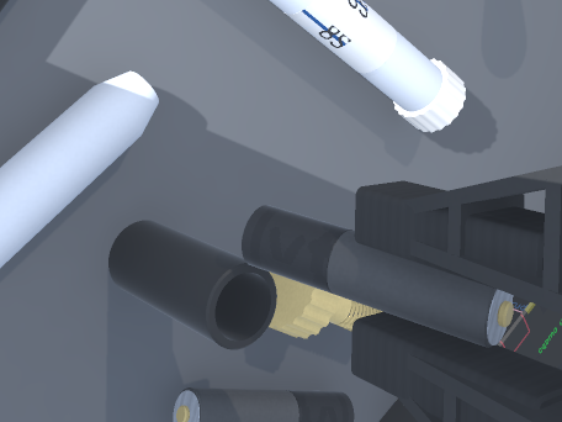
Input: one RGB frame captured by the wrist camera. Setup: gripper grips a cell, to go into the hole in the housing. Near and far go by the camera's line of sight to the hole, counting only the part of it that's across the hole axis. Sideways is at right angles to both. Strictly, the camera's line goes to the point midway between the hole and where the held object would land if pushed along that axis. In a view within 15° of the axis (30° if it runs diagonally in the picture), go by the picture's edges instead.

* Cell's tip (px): (258, 234)
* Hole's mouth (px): (243, 306)
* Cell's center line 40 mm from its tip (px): (475, 304)
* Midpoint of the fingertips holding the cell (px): (378, 275)
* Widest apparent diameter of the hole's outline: 71 px
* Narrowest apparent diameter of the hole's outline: 52 px
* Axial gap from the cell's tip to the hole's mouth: 1.7 mm
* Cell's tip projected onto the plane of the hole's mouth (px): (252, 232)
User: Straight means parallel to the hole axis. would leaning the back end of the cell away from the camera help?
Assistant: no
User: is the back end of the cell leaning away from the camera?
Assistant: yes
